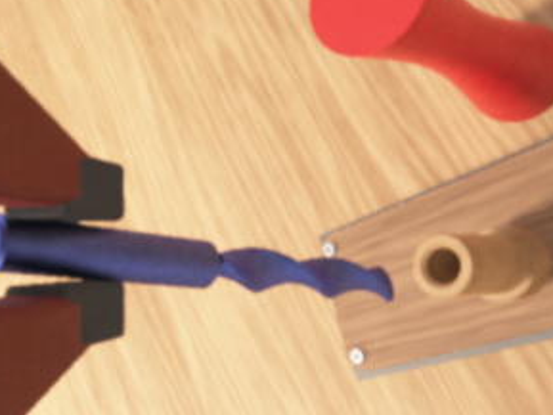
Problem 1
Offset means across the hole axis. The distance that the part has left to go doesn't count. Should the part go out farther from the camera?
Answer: Yes
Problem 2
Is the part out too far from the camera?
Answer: No
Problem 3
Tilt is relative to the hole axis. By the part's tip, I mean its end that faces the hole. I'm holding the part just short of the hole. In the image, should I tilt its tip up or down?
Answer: Up
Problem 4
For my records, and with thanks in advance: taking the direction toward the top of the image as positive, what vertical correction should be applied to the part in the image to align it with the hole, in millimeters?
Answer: +3.9 mm
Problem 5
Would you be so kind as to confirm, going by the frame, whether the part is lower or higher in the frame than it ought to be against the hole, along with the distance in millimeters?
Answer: Lower, 3.9 mm
